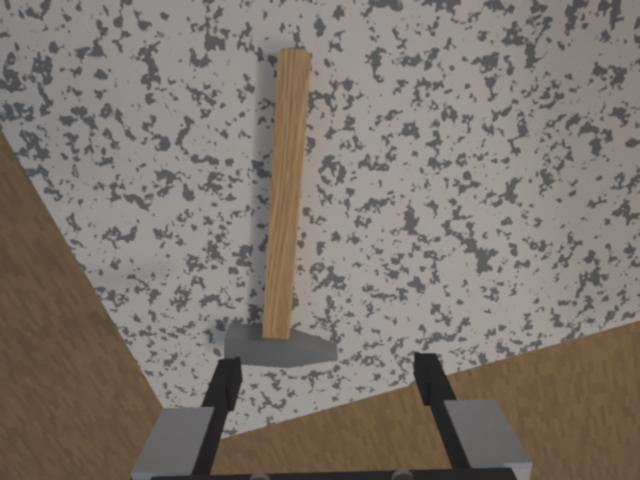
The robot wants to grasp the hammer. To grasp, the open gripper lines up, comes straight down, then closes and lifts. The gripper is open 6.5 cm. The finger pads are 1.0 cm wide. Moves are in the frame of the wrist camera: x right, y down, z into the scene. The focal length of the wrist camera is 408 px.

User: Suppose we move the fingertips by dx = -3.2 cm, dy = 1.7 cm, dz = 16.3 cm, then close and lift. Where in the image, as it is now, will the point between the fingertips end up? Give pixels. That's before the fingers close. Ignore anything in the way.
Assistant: [282, 322]

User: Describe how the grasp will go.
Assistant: It's held firmly, and lifts cleanly.
